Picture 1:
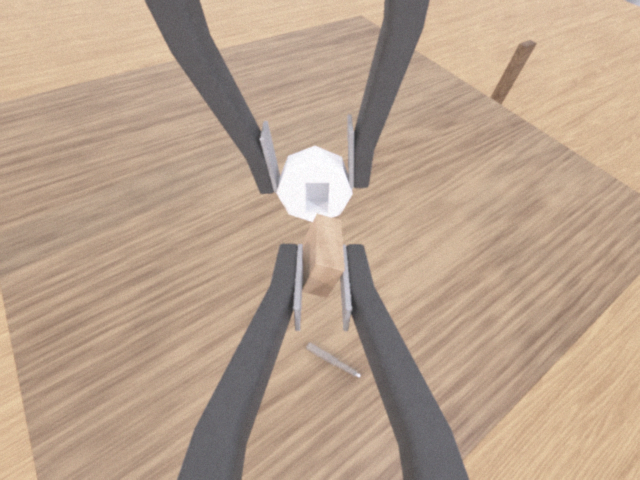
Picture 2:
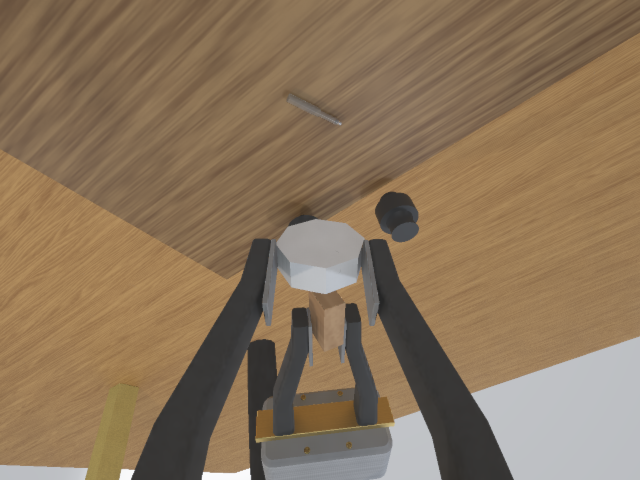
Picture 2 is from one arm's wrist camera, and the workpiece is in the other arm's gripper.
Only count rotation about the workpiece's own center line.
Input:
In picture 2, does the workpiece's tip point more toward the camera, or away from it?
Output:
toward

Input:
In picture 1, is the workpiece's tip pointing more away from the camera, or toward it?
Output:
away

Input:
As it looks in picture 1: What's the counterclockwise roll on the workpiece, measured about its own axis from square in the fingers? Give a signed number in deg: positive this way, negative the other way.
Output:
-19.7

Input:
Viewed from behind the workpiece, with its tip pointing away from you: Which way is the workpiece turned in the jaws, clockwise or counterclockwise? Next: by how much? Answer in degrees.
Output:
clockwise, 19.7°

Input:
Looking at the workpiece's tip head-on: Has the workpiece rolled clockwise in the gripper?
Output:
no
